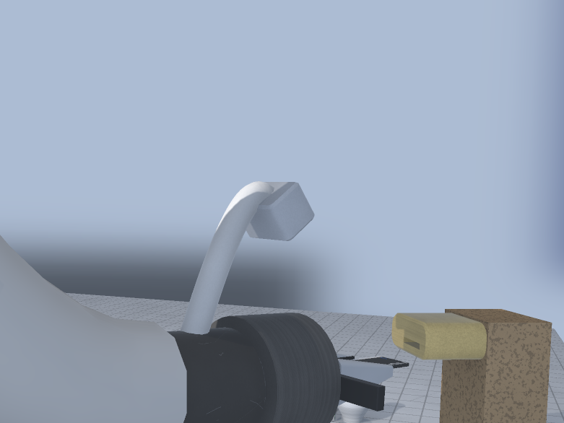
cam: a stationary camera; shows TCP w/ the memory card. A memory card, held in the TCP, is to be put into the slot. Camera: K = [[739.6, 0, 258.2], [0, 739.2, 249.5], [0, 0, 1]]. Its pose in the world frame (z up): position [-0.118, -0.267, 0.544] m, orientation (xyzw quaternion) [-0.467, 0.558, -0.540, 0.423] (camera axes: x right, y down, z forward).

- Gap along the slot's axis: 13.3 mm
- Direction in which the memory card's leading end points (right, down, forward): [0.76, 0.01, 0.65]
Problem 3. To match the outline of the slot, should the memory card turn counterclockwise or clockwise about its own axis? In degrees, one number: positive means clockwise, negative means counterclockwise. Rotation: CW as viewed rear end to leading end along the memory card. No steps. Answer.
0
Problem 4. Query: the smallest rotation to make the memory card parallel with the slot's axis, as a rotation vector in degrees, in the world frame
[-2, 0, -29]
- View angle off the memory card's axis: 39°
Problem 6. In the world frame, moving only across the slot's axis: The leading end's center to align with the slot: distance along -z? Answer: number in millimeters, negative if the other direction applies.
-10.8
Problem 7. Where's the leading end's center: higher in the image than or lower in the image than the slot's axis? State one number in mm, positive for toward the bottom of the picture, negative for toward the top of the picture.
11.5
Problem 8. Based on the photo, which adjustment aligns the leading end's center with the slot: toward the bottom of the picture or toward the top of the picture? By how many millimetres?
Up, 11.5 mm
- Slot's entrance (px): (411, 342)
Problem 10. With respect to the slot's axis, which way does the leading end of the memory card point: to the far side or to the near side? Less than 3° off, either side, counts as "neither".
Far side
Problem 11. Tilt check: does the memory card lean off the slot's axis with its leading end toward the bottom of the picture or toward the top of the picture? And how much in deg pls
Up, 4°
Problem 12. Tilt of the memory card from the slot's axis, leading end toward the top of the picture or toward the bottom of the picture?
Up
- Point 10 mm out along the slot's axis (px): (396, 343)
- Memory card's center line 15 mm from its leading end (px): (378, 363)
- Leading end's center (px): (394, 361)
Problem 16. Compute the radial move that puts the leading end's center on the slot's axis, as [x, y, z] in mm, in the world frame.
[4.5, 0.0, 10.8]
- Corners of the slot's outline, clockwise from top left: (403, 336), (419, 343), (419, 349), (403, 342)
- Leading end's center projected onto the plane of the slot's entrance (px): (413, 360)
